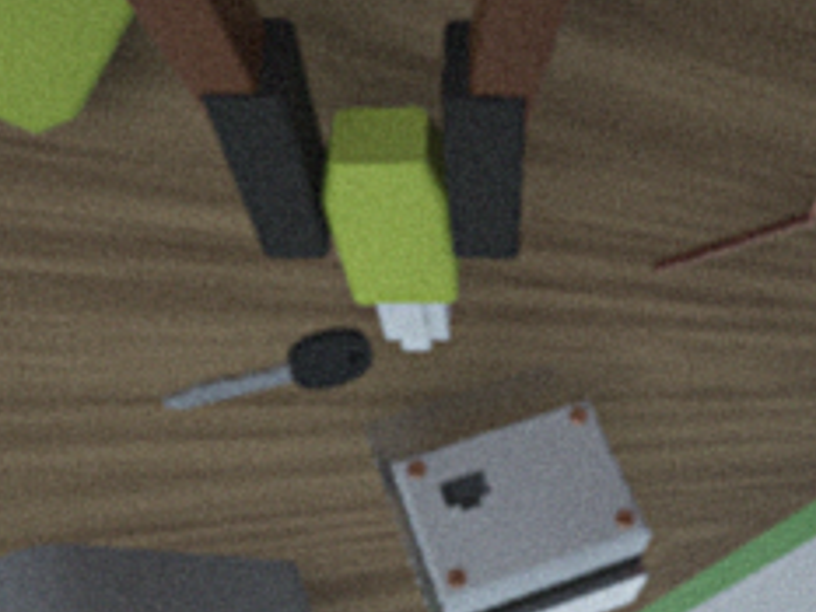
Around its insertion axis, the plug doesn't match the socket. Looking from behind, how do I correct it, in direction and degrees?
Counter-clockwise by 21°
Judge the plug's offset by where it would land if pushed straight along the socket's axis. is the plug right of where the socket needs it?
no
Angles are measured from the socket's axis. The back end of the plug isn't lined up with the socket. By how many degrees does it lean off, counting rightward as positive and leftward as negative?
-2°
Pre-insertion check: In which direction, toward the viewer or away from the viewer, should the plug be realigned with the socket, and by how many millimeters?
Toward the viewer, 8.0 mm
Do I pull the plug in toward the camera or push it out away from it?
Pull it in toward the camera, 8.0 mm.
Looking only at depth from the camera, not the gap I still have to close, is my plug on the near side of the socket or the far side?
It's on the far side.
